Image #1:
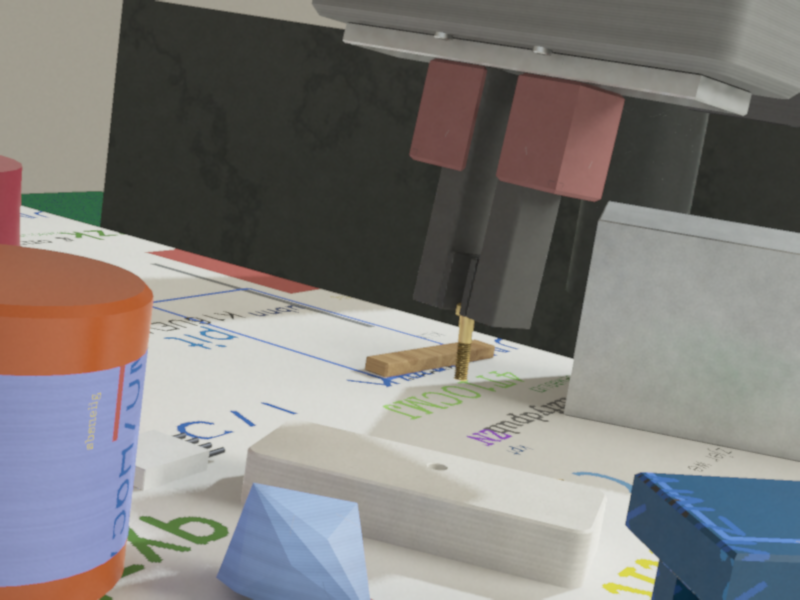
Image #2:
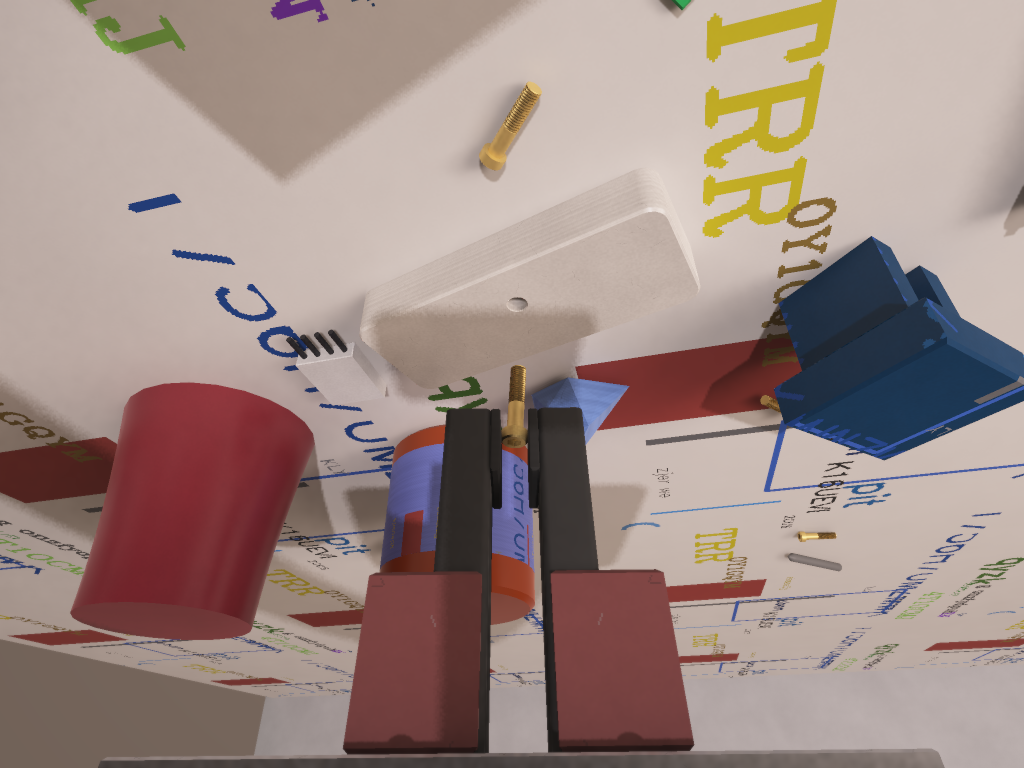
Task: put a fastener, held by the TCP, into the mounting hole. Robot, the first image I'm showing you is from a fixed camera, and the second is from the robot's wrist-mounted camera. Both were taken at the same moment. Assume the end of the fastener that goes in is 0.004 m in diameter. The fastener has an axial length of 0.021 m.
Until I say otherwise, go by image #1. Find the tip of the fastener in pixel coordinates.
x=460, y=379
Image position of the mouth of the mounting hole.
x=437, y=466
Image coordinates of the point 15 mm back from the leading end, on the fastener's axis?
x=466, y=325
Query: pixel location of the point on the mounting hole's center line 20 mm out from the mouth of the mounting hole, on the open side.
x=448, y=397
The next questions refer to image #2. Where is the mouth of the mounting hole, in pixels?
x=517, y=304
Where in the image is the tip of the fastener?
x=518, y=369
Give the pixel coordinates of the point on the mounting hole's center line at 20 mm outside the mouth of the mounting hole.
x=518, y=362
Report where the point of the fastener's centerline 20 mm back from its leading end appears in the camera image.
x=514, y=439
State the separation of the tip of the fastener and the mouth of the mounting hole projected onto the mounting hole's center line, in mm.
25 mm
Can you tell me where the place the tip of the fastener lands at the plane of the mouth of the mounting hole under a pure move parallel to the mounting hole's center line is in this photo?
x=517, y=295
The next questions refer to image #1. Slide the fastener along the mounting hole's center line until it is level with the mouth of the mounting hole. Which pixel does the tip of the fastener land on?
x=446, y=464
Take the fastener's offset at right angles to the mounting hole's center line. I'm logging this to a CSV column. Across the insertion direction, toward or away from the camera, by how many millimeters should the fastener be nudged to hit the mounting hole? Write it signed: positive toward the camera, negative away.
3
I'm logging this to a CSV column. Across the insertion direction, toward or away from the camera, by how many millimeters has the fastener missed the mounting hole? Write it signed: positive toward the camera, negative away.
-3
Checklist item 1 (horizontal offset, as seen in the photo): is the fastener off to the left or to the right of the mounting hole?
Right
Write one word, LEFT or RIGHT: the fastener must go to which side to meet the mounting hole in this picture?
LEFT
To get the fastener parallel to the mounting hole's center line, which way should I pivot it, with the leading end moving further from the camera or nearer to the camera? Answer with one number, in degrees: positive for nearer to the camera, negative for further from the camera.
-2
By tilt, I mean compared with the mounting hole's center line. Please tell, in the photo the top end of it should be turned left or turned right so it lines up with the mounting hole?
right
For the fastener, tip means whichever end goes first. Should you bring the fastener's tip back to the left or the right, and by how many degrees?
The left, 3°
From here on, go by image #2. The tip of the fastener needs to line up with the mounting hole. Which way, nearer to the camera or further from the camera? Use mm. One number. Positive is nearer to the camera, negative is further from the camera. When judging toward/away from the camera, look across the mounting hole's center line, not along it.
-4
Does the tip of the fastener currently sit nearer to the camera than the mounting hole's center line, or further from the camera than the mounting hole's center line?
Nearer
